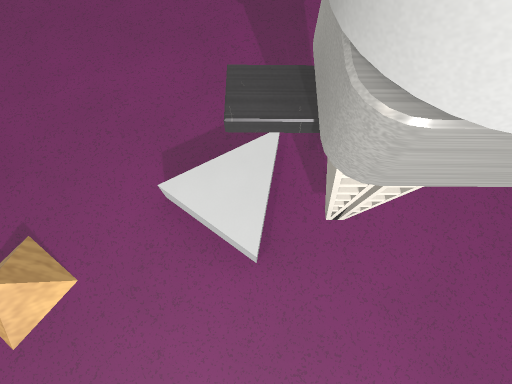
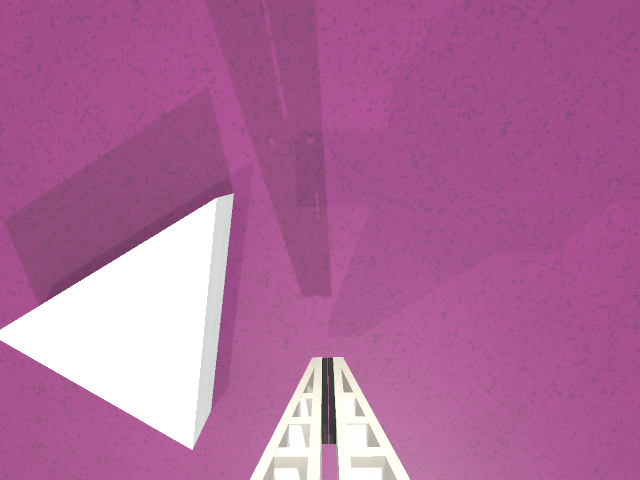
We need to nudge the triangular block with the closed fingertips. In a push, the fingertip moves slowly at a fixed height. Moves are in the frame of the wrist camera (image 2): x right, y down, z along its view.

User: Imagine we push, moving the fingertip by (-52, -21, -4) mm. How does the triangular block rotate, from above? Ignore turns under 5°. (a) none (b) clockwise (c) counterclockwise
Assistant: c

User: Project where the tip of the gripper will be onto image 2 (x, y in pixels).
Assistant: (163, 303)

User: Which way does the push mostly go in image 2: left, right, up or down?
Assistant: left

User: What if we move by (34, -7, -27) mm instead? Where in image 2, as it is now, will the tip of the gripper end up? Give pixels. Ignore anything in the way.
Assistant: (466, 375)
